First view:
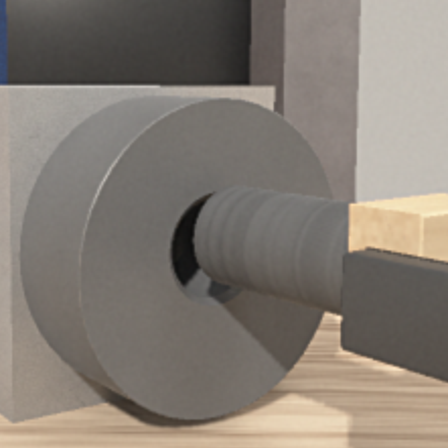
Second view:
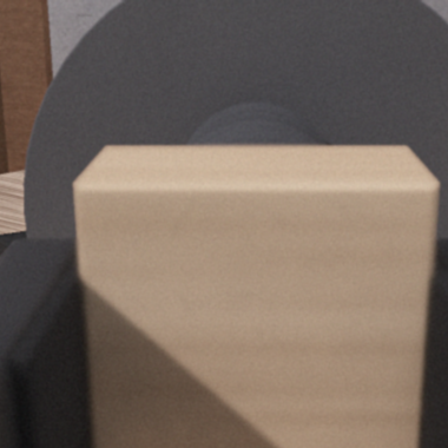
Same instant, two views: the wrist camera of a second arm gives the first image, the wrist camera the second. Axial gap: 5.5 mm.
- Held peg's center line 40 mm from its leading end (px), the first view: [340, 257]
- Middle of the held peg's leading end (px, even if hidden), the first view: [228, 234]
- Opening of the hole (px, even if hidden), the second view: [259, 201]
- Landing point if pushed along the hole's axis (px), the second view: [258, 173]
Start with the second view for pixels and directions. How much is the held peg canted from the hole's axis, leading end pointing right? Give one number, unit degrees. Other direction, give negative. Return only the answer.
-4
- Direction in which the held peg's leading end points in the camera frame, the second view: [0.00, -0.33, 0.94]
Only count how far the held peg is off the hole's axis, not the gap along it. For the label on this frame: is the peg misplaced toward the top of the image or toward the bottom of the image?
Top
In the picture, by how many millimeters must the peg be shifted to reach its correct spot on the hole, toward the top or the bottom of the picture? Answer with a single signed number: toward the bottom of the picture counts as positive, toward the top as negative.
+5.0 mm
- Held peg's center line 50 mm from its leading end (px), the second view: [256, 270]
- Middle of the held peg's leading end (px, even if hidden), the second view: [256, 179]
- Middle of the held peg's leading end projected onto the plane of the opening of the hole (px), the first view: [216, 231]
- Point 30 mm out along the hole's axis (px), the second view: [247, 248]
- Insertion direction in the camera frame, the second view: [0.06, -0.33, 0.94]
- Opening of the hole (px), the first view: [216, 249]
